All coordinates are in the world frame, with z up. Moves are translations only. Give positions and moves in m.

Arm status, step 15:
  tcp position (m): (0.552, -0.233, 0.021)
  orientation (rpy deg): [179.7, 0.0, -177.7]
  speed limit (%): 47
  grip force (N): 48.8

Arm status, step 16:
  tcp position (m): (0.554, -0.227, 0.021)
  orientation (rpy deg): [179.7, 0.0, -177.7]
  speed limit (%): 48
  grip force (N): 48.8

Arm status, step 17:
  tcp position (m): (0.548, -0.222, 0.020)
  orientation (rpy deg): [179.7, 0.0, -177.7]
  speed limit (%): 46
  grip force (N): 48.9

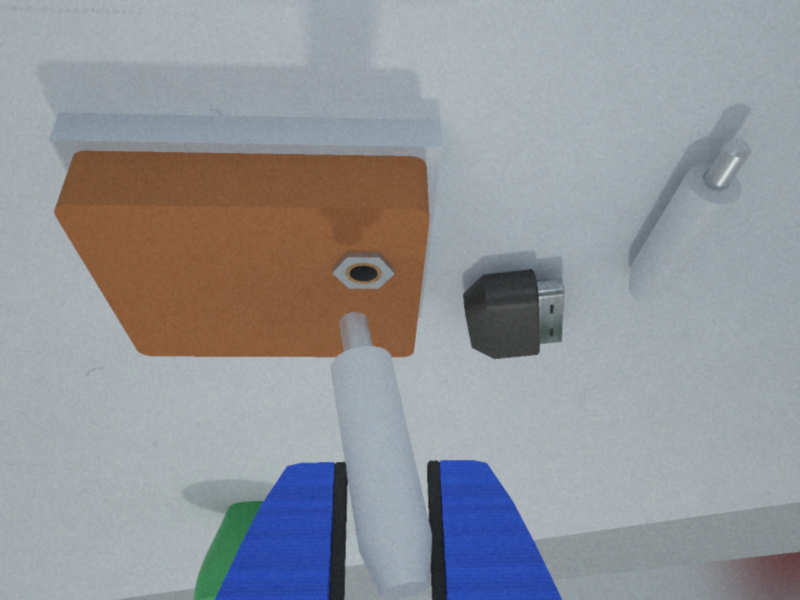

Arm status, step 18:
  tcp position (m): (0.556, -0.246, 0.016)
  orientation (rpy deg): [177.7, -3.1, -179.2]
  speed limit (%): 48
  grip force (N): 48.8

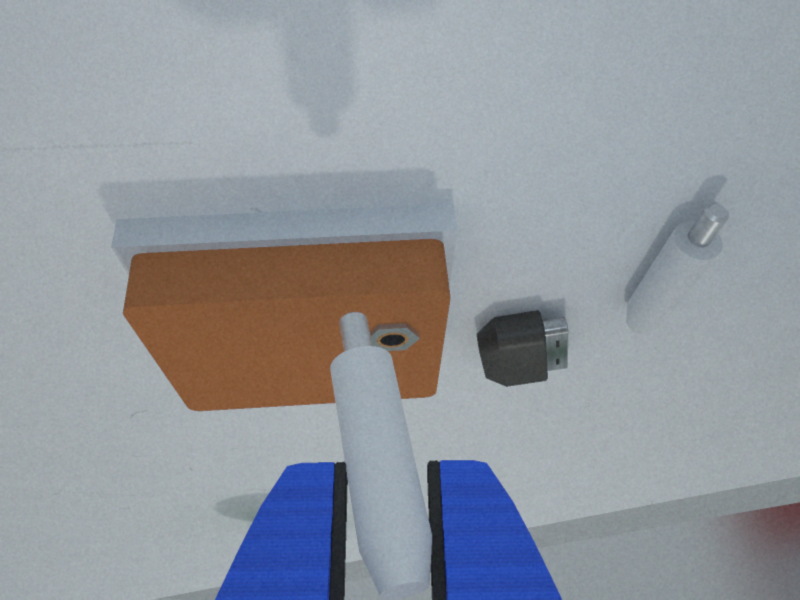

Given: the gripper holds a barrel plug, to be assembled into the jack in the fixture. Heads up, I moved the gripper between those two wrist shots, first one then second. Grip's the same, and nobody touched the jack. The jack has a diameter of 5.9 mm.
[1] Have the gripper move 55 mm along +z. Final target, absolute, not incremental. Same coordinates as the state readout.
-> (0.556, -0.246, 0.071)
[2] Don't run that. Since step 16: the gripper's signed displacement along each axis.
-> (0.002, -0.019, -0.005)
